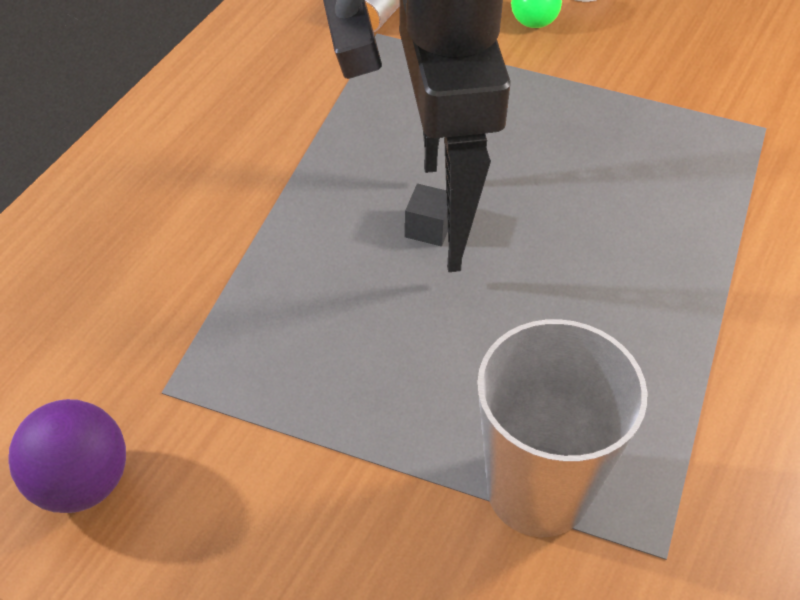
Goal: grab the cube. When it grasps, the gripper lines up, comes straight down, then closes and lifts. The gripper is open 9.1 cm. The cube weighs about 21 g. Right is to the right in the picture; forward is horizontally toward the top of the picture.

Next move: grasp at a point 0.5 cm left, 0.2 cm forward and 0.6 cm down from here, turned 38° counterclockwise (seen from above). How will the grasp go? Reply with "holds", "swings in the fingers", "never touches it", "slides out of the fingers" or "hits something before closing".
holds
